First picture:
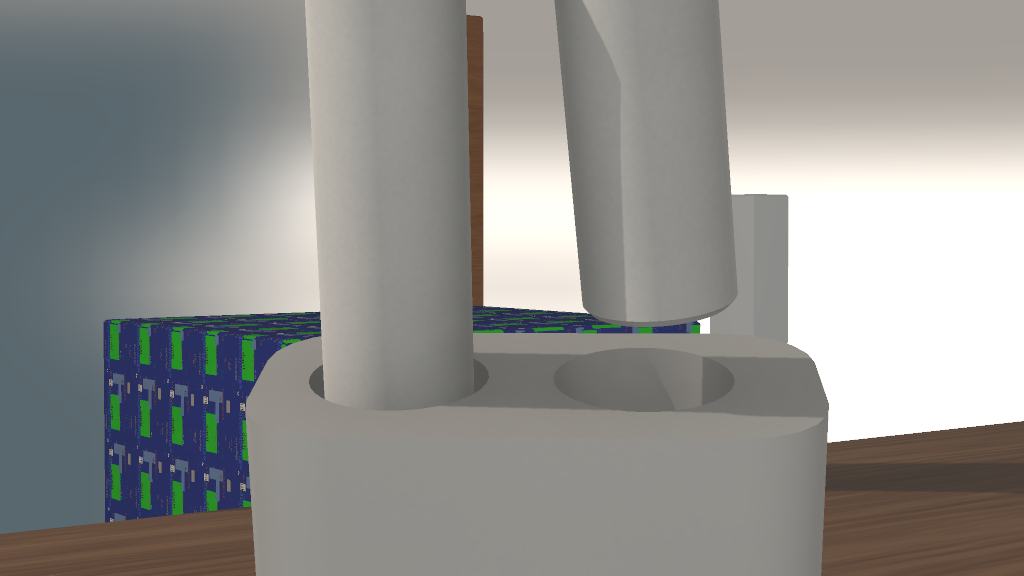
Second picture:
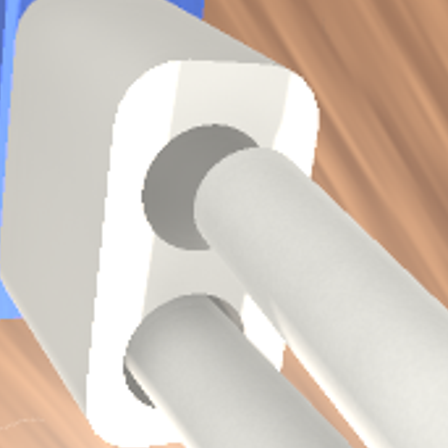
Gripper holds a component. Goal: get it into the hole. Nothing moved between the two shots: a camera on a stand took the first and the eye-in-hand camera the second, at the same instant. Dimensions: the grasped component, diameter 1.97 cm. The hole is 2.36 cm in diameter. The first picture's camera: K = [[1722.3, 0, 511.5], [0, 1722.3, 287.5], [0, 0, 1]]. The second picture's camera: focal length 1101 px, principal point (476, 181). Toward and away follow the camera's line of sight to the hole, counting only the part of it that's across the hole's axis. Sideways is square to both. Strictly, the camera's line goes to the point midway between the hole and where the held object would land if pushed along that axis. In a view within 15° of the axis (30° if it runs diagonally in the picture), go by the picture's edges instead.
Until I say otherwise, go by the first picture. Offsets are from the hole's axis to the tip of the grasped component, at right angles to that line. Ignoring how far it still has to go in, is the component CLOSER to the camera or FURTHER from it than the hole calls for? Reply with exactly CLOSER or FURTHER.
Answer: CLOSER
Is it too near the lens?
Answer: Yes
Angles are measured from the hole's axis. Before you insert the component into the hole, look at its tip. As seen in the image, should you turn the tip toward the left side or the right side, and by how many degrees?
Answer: The left side, 5 degrees
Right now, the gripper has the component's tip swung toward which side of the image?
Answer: Right
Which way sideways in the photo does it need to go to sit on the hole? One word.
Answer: left
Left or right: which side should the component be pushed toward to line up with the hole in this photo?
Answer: left
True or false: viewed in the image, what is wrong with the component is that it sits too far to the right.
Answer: True
